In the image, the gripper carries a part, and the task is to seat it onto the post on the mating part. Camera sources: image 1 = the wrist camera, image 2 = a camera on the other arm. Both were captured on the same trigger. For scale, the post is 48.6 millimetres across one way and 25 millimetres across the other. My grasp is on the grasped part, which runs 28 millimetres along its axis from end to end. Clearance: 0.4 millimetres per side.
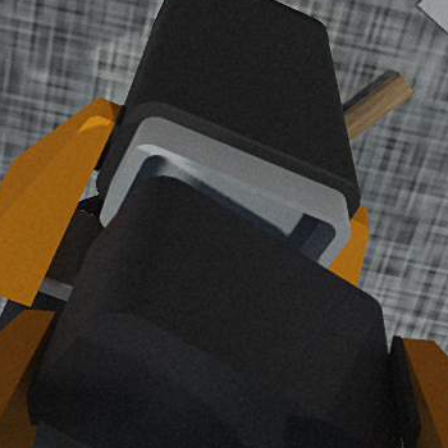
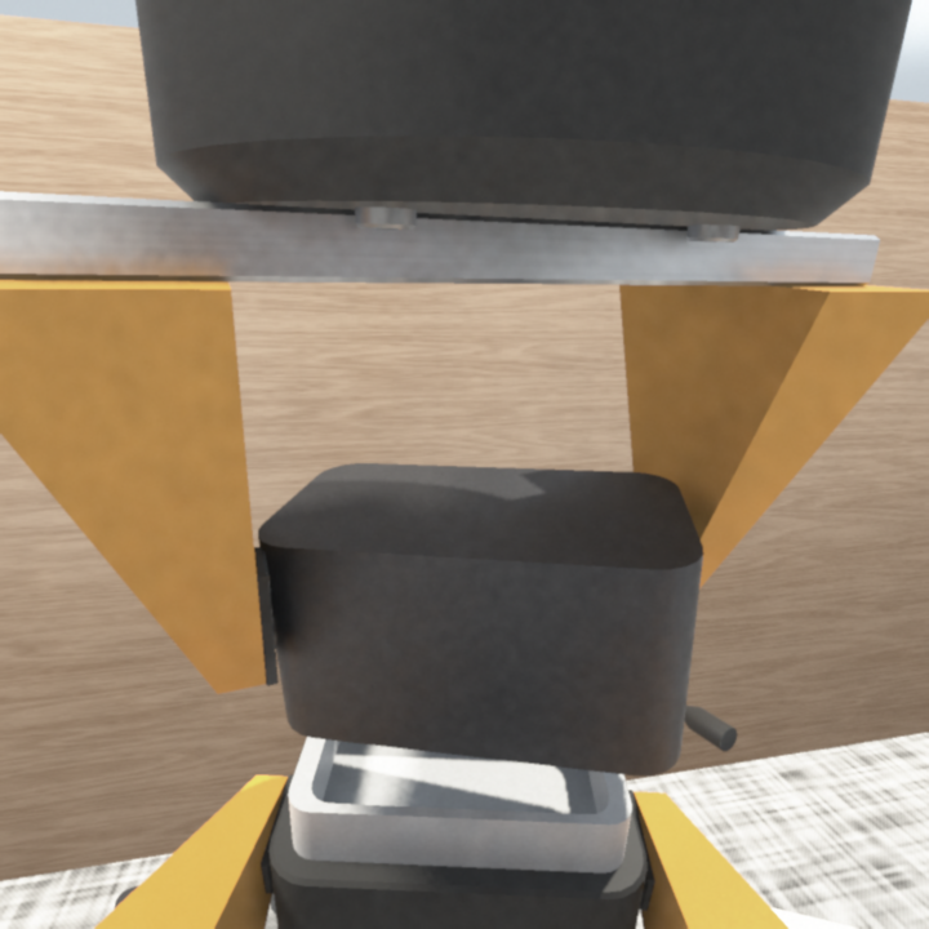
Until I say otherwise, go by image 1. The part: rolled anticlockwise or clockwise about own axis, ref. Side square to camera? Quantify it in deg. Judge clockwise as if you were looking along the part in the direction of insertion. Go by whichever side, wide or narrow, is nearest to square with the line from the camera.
Clockwise, 29.4 deg
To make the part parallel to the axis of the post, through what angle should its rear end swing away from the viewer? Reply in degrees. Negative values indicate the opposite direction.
+1.4
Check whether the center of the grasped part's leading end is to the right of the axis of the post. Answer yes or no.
Yes
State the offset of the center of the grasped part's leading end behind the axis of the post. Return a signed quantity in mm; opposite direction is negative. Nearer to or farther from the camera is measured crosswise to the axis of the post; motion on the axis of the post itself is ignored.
+1
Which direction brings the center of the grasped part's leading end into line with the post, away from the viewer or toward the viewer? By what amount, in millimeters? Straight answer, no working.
Toward, 1 mm
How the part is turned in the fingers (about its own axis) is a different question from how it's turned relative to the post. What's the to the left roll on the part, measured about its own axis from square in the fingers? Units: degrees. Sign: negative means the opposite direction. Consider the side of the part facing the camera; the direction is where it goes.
-31.6
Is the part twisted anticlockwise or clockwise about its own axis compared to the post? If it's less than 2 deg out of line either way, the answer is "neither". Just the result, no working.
Clockwise
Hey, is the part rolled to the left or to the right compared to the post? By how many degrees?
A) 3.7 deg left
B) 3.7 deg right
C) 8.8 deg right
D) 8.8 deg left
C
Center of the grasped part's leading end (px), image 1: (234, 284)
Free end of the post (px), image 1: (224, 226)
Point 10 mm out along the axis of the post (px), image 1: (221, 265)
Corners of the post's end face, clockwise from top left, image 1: (138, 138), (358, 228), (300, 303), (94, 224)
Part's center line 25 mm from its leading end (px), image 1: (218, 419)
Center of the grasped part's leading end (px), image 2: (484, 680)
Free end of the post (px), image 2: (461, 747)
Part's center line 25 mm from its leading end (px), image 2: (480, 527)
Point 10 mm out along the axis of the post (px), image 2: (463, 695)
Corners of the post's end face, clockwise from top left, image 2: (325, 686), (602, 697), (637, 826), (281, 810)
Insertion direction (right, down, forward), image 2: [-0.03, 0.94, 0.34]
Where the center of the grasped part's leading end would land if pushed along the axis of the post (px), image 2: (480, 749)
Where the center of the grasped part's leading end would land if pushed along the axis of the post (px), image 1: (237, 232)
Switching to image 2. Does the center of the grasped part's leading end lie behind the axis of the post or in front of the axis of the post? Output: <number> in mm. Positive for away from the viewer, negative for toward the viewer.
0
